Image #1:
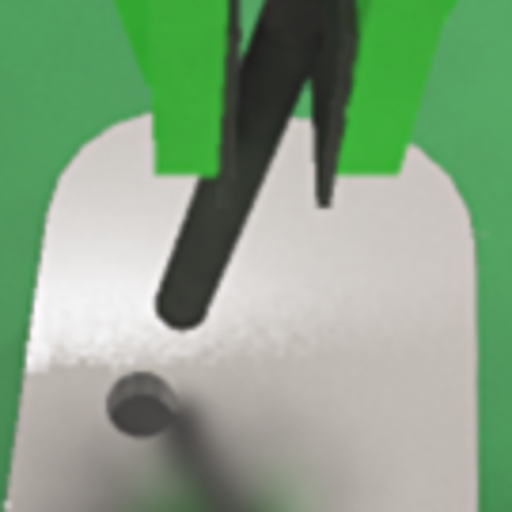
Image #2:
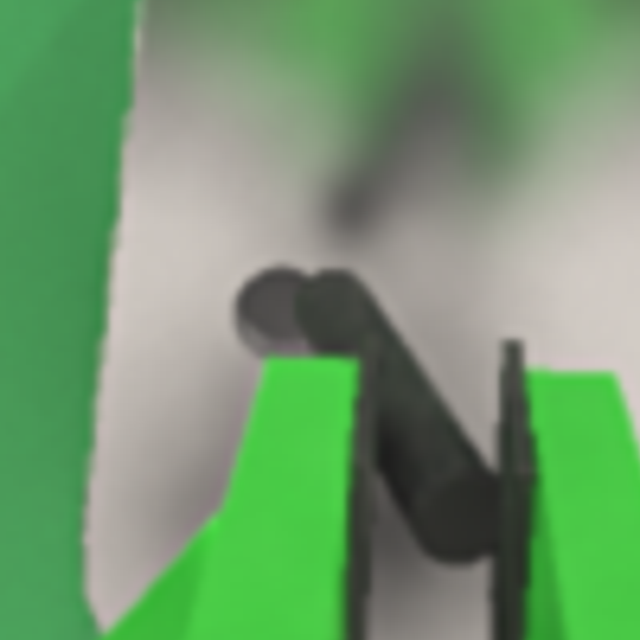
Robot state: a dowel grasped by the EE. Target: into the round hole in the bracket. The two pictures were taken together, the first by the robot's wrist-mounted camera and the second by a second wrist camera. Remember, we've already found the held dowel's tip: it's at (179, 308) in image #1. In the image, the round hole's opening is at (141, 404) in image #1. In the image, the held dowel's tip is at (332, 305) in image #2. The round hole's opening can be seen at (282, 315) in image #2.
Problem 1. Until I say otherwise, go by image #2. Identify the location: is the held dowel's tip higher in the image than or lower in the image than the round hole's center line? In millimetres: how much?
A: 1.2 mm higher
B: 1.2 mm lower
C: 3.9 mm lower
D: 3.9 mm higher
D
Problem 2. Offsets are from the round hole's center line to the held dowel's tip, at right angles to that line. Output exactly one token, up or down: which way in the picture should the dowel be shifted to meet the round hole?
down
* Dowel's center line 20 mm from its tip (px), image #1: (223, 198)
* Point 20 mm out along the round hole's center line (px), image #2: (267, 397)
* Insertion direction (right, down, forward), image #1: [0.00, 0.54, 0.84]
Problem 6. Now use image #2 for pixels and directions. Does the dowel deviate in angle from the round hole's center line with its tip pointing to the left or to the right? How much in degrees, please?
Left, 10 degrees
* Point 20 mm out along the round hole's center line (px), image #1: (139, 314)
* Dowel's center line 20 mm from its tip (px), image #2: (381, 385)
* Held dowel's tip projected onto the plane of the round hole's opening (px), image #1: (178, 364)
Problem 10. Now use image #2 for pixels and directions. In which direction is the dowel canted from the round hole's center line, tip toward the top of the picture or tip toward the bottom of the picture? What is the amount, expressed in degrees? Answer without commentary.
Down, 1 degree
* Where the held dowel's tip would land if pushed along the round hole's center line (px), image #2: (338, 258)
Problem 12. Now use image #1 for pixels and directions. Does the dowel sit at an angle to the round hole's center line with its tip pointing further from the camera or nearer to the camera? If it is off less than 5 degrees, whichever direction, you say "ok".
ok
